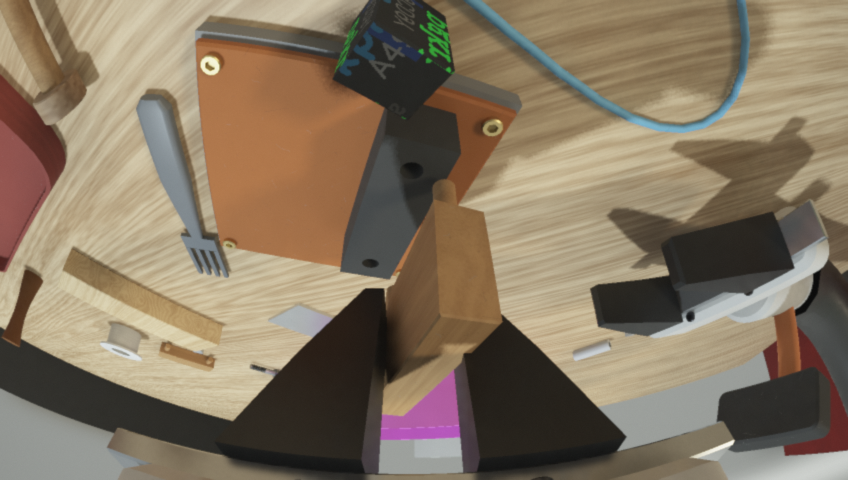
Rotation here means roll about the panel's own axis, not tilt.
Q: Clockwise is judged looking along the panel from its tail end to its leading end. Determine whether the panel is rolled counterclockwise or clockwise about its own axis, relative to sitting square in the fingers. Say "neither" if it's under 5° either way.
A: clockwise
